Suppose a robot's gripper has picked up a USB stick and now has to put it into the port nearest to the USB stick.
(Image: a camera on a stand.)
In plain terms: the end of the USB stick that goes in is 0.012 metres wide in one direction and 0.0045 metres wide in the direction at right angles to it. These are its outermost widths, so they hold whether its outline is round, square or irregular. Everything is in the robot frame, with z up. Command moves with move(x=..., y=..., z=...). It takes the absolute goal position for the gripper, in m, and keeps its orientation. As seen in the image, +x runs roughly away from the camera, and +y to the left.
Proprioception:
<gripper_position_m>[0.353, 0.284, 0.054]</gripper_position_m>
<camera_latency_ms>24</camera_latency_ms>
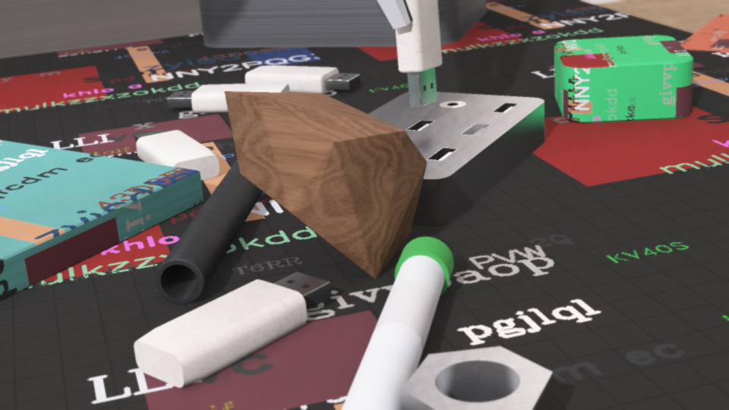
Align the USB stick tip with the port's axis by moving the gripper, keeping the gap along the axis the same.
move(x=0.354, y=0.285, z=0.054)
